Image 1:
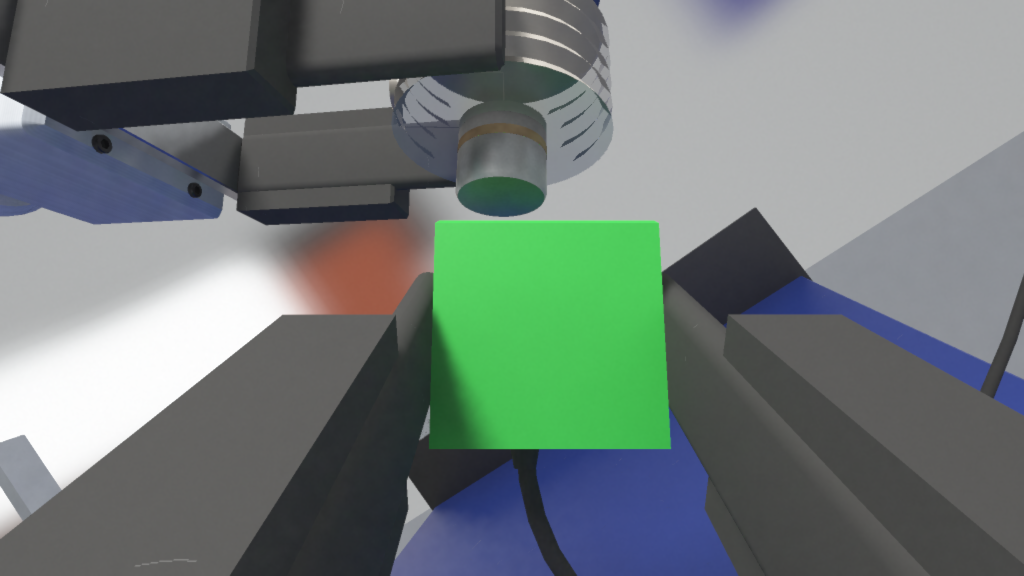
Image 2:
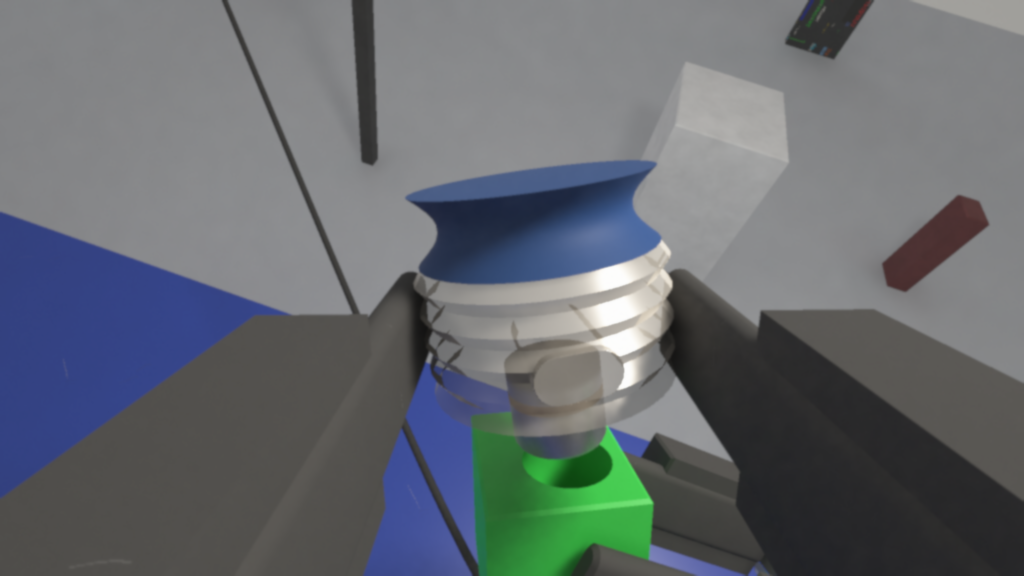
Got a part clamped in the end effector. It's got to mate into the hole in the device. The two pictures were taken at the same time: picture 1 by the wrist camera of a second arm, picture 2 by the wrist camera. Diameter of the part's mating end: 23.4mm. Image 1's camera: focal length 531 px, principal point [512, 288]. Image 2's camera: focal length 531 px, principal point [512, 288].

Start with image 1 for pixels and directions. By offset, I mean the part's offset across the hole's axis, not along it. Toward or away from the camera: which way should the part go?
Toward the camera
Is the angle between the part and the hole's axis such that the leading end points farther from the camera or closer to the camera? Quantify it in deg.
Closer, 7°
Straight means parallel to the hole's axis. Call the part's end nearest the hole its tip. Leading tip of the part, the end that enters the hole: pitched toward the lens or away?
Toward the lens
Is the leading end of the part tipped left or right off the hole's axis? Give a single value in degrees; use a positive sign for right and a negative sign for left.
-1
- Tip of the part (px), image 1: [501, 198]
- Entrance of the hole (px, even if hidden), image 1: [524, 239]
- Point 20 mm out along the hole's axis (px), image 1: [523, 163]
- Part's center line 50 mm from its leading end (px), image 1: [505, 39]
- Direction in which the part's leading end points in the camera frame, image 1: [-0.02, 0.95, -0.30]
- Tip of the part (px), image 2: [560, 433]
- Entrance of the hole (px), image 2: [567, 459]
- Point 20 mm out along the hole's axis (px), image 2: [568, 393]
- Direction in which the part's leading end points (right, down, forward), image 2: [0.13, 0.95, 0.28]
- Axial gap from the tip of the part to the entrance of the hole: 11.9 mm
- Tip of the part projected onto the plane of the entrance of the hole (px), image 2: [559, 473]
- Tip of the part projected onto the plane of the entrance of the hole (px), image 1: [500, 243]
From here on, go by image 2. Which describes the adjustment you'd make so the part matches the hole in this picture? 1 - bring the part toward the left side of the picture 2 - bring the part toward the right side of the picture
2
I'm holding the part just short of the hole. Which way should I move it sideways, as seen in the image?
Right.
